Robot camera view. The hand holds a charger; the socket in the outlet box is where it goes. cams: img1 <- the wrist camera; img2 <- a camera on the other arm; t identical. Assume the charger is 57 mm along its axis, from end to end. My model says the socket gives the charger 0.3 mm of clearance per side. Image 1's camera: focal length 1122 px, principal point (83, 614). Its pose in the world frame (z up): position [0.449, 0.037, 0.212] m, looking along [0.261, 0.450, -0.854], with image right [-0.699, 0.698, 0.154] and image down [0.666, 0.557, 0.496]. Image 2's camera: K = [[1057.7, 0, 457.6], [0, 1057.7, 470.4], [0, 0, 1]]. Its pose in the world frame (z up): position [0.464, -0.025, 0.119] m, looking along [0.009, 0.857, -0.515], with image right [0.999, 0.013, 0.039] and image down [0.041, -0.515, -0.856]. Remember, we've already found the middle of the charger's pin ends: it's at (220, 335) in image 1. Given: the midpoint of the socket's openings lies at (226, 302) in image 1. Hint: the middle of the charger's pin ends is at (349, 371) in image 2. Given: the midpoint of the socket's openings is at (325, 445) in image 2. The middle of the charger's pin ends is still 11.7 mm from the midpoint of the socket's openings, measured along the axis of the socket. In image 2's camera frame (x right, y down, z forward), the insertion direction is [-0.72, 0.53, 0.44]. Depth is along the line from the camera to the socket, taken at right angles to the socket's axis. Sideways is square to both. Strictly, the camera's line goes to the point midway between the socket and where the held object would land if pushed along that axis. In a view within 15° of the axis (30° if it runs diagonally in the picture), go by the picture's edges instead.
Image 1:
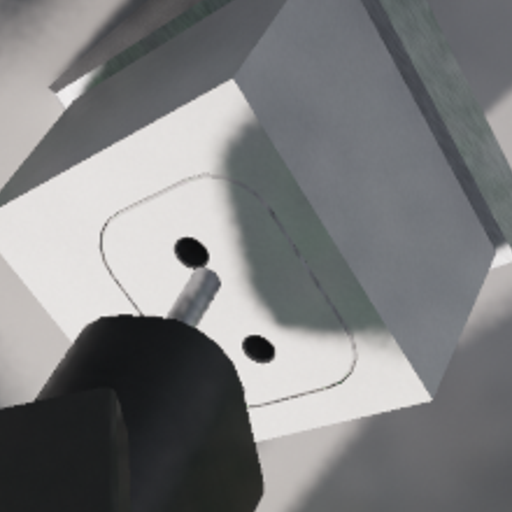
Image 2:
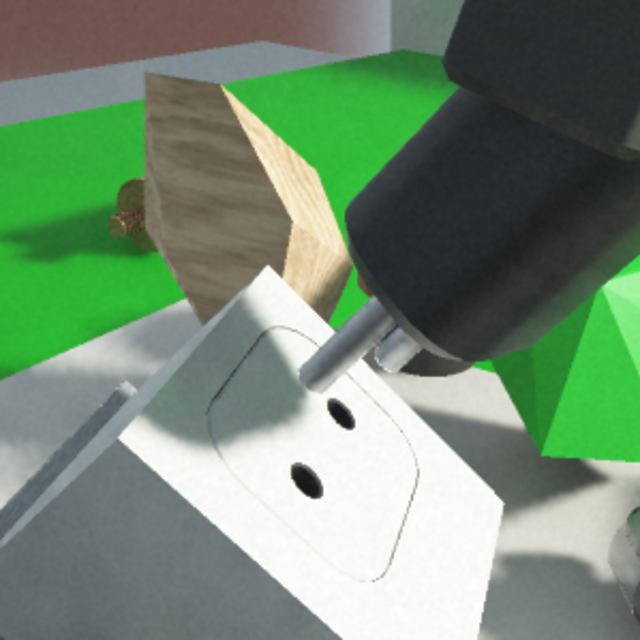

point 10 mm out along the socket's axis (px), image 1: (200, 345)
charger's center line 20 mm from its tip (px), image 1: (168, 428)
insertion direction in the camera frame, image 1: [0.44, -0.77, 0.47]
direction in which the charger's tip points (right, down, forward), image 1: [0.42, -0.75, 0.51]
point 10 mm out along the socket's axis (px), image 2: (374, 404)
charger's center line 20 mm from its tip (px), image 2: (454, 272)
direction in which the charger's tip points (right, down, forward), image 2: [-0.69, 0.56, 0.46]
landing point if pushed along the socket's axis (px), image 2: (291, 420)
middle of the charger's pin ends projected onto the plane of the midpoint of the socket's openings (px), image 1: (251, 284)
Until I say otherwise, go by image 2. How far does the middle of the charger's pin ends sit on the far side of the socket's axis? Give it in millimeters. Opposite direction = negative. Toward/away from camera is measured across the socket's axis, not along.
-3
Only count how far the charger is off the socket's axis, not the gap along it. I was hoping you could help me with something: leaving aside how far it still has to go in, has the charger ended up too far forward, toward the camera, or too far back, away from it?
forward
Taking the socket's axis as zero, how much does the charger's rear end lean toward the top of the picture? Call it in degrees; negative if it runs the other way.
3
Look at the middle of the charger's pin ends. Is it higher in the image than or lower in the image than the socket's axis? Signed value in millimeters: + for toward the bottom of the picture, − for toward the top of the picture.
-6
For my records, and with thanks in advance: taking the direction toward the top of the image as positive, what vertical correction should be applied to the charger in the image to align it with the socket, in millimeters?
-6 mm
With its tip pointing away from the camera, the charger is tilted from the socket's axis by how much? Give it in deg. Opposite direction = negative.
1
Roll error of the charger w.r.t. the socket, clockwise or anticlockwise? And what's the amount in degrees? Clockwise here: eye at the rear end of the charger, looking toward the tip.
23° clockwise
